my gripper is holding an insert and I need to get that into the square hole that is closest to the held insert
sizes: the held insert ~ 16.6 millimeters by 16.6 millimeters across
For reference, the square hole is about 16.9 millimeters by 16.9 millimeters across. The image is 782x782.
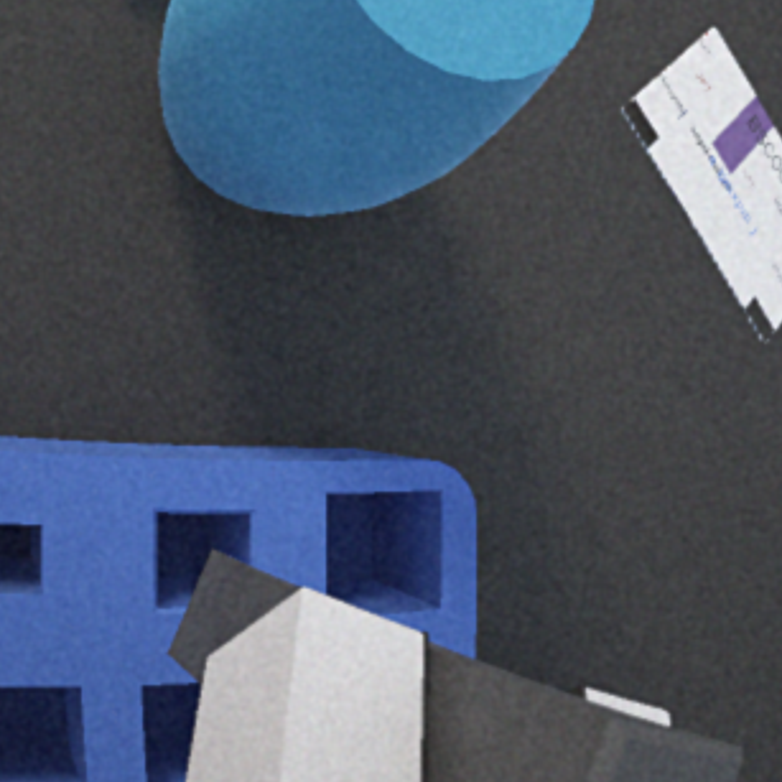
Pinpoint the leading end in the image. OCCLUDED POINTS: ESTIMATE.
x=237, y=620

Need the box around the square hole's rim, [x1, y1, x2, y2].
[157, 513, 252, 609]

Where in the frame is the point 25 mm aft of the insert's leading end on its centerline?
x=312, y=666

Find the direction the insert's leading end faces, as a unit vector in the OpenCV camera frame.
[-0.56, 0.18, 0.81]

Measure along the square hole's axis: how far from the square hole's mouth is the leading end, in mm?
26.8 mm

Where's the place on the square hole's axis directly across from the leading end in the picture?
x=251, y=595

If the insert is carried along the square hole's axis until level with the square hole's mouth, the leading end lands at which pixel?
x=193, y=582

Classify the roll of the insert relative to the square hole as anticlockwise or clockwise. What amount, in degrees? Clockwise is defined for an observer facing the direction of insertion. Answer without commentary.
25° clockwise

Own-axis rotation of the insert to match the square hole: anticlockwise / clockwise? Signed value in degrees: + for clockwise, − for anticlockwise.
-25

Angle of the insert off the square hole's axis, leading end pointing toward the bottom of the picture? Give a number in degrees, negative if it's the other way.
0

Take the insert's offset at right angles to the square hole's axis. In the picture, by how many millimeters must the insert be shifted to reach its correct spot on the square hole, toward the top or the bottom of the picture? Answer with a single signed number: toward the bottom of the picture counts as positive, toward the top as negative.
-3.7 mm

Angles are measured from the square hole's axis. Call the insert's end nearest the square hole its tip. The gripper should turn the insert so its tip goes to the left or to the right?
So the tip goes to the right.
